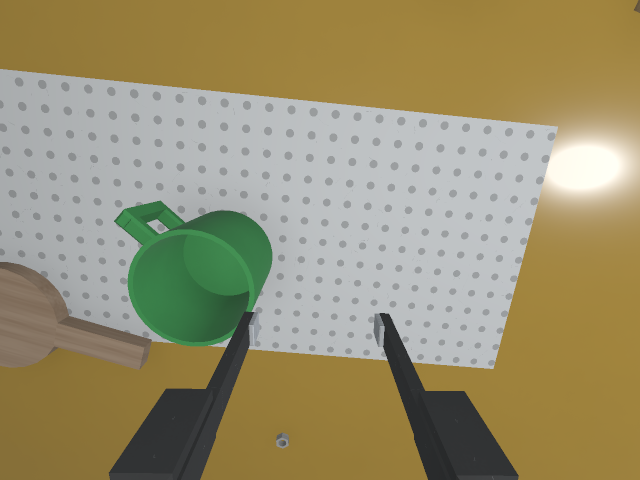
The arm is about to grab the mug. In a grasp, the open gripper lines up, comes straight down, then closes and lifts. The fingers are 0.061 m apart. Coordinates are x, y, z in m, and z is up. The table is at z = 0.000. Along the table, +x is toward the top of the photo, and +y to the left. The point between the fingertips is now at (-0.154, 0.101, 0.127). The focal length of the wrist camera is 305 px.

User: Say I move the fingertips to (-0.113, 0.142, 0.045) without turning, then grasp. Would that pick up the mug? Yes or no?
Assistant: No

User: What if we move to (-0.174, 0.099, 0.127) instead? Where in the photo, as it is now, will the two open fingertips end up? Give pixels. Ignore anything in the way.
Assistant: (263, 354) and (375, 356)

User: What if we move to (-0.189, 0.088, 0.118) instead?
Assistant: (287, 367) and (391, 368)

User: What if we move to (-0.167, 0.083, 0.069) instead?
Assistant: (300, 297) and (384, 298)

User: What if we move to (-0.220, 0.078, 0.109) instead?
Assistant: (305, 400) and (400, 401)

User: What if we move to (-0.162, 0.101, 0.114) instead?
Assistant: (264, 322) and (369, 324)

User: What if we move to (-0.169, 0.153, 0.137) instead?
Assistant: (154, 358) and (274, 359)

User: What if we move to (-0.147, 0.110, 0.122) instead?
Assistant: (243, 305) and (355, 306)

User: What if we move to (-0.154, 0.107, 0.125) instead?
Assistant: (248, 319) and (361, 320)
